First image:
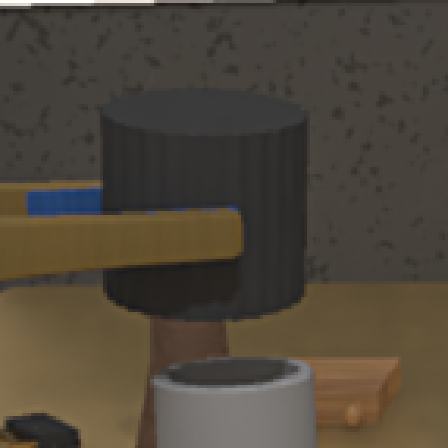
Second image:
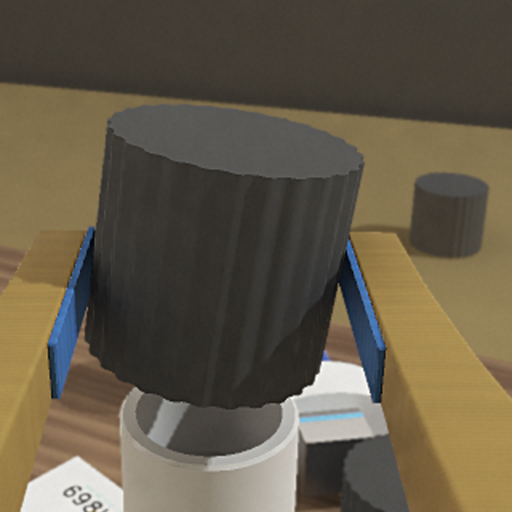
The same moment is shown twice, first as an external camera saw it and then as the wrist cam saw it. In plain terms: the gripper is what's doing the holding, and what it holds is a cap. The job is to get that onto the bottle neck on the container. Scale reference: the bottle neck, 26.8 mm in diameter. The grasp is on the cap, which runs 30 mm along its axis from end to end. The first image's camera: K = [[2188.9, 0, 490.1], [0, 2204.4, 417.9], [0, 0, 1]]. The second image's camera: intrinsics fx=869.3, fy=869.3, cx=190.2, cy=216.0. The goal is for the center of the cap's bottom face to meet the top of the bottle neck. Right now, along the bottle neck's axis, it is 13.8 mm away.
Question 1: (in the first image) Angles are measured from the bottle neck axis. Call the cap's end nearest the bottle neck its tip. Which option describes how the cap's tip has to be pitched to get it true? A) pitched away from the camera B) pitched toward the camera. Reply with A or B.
B
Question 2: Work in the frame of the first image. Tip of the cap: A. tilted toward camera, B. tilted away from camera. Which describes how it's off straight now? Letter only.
B
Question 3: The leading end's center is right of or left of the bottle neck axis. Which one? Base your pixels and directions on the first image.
Left
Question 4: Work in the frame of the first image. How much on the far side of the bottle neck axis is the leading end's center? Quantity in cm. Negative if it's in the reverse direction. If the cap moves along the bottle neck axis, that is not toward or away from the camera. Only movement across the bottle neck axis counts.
0.1
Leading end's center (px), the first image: (204, 290)
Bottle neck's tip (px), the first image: (233, 371)
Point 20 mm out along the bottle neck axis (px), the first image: (226, 252)
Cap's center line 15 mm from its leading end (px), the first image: (205, 201)
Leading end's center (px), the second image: (202, 343)
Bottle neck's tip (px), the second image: (209, 409)
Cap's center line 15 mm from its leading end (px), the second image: (218, 244)
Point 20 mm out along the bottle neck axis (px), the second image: (209, 290)
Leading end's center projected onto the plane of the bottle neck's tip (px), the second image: (202, 425)
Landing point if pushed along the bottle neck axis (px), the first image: (209, 372)
